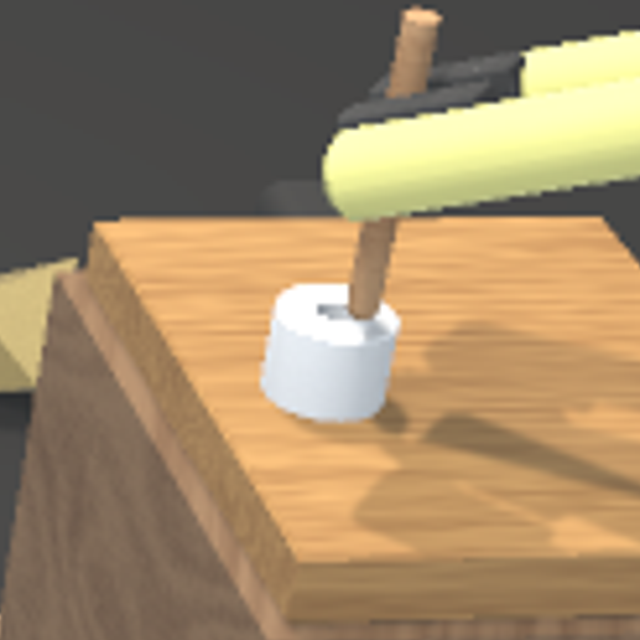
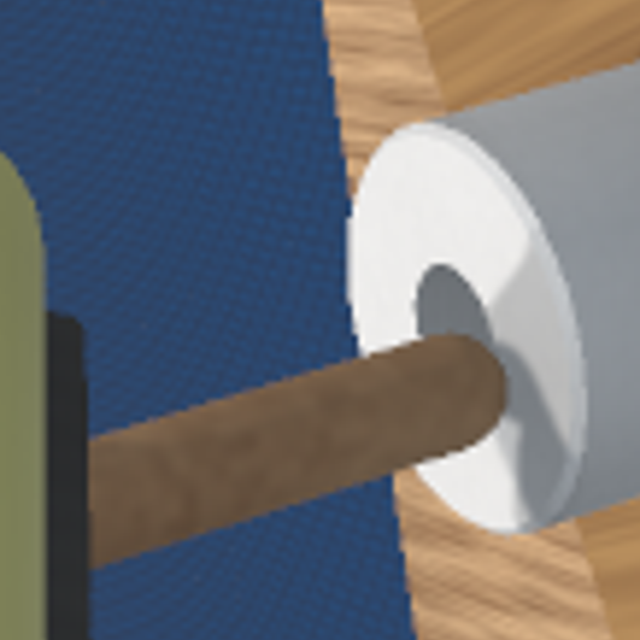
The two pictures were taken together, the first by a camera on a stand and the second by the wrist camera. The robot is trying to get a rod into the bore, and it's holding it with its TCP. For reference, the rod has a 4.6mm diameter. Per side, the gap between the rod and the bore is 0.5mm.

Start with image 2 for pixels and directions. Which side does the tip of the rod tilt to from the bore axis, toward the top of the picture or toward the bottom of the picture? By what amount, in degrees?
0°
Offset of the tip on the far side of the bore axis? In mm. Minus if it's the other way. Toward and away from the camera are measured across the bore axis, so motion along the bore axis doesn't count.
-3
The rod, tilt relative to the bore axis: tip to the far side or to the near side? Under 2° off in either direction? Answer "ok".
ok
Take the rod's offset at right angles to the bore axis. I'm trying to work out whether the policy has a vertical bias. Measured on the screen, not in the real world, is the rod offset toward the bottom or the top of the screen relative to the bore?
Bottom
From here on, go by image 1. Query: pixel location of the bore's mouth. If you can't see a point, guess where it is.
[337, 312]
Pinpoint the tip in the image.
[360, 318]
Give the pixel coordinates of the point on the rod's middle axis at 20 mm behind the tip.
[387, 186]
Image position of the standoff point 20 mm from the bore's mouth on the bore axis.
[364, 180]
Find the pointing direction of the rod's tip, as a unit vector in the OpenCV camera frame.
[-0.07, 0.86, 0.50]
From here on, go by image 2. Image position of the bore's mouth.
[454, 334]
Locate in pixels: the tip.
[497, 377]
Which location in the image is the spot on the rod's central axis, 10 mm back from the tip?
[275, 446]
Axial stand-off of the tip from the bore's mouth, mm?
0 mm
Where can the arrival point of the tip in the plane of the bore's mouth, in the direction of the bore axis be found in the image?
[500, 376]
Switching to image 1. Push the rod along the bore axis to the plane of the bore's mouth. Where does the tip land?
[360, 319]
